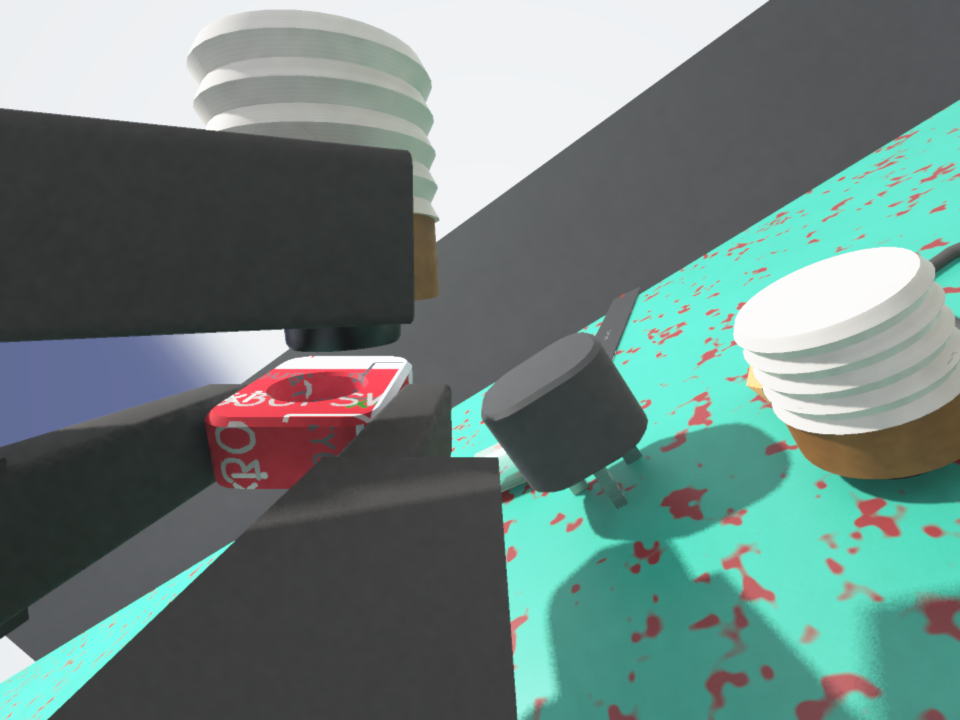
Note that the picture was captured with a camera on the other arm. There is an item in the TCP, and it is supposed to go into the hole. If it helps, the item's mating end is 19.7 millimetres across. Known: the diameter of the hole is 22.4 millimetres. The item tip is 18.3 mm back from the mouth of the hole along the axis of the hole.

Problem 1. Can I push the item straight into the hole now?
No. Swing the item's rear end 5° toward the viewer, pivoting on its tip. Shift the item 6 mm to the left and 35 mm away from the viewer. Then push it straight in.

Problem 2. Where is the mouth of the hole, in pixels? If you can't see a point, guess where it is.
[318, 385]

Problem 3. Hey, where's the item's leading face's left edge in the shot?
[289, 347]

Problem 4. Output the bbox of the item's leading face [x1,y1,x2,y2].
[289, 335, 398, 352]

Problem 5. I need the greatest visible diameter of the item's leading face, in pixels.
110 px

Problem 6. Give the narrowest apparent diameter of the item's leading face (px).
15 px

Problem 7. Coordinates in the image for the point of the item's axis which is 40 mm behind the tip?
[320, 96]

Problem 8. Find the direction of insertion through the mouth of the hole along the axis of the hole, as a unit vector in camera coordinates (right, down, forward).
[0.00, 0.96, 0.27]

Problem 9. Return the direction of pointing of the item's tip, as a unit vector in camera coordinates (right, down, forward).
[0.04, 0.98, 0.20]

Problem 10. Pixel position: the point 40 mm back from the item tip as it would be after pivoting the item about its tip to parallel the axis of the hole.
[324, 90]

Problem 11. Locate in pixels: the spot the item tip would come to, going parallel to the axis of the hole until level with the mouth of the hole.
[353, 436]
